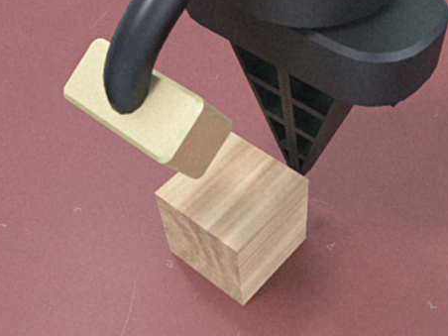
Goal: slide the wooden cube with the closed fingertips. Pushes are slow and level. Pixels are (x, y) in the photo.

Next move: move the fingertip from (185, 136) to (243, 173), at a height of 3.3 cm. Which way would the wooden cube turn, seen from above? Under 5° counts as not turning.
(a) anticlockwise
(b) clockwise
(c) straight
b
